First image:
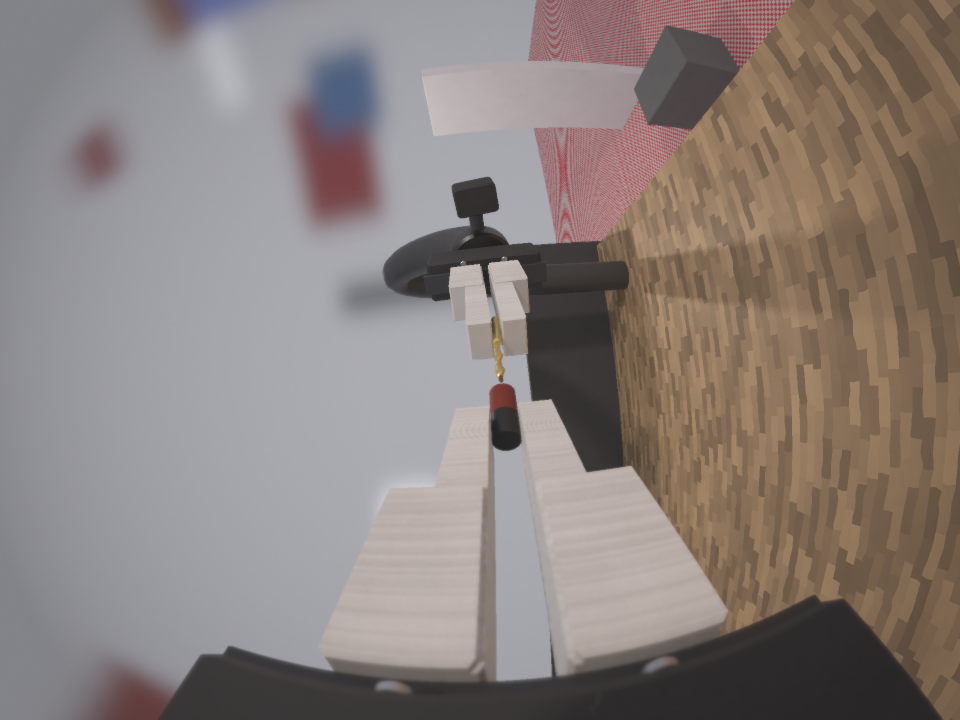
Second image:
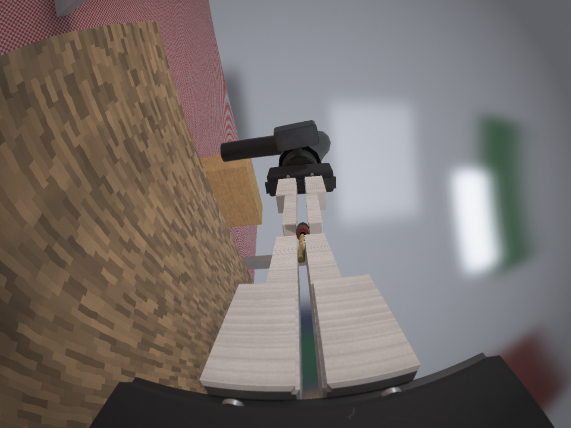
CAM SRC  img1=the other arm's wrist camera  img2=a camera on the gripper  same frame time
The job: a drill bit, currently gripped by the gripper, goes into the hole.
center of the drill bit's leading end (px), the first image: (500, 378)
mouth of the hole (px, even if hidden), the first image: (502, 393)
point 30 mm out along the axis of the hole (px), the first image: (498, 355)
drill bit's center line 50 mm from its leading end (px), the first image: (495, 325)
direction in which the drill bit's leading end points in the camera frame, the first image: [0.01, 0.57, -0.82]
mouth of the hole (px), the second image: (302, 234)
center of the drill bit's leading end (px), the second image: (302, 236)
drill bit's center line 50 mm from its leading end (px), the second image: (301, 255)
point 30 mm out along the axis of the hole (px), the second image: (302, 243)
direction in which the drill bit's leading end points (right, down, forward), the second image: [0.09, -0.14, 0.99]
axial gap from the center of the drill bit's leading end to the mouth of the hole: 9.7 mm
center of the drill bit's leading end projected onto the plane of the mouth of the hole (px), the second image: (302, 233)
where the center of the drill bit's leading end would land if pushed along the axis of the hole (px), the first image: (502, 392)

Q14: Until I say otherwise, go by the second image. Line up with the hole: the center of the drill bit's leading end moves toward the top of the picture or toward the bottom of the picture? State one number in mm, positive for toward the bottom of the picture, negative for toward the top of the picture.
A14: 0.7
